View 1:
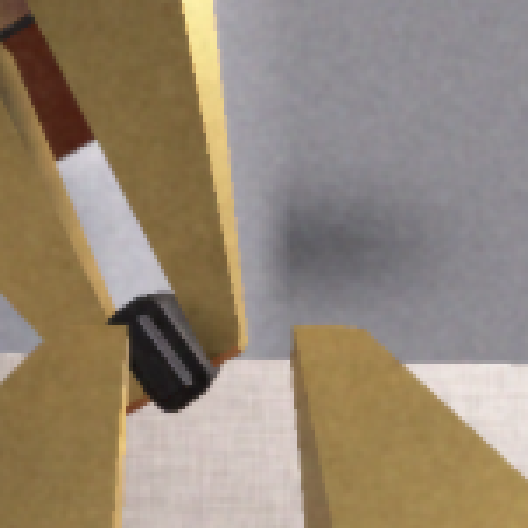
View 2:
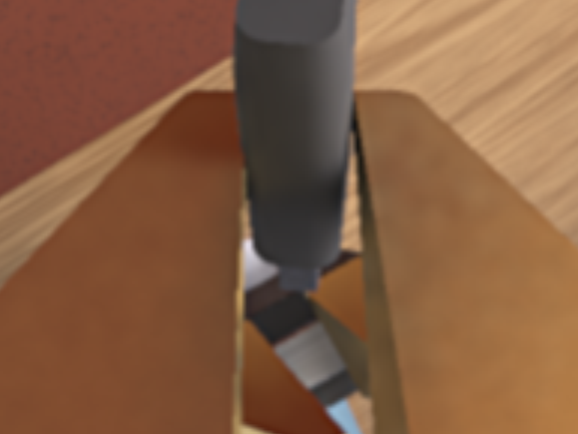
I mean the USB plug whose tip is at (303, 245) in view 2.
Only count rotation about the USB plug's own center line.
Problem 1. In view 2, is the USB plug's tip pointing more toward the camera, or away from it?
Away
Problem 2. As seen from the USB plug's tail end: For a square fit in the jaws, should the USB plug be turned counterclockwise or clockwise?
Counterclockwise
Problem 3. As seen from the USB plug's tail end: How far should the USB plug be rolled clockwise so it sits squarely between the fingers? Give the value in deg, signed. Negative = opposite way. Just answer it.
-7
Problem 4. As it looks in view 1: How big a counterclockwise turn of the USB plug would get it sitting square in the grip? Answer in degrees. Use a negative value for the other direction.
-7
